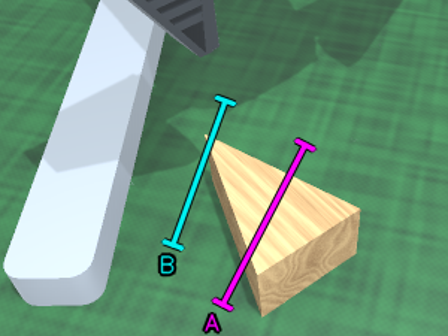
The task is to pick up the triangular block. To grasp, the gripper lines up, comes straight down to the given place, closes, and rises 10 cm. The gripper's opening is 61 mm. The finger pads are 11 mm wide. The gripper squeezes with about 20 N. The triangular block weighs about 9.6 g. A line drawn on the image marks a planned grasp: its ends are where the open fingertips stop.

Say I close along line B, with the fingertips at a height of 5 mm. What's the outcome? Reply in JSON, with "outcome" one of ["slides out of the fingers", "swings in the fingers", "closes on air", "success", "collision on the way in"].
{"outcome": "slides out of the fingers"}
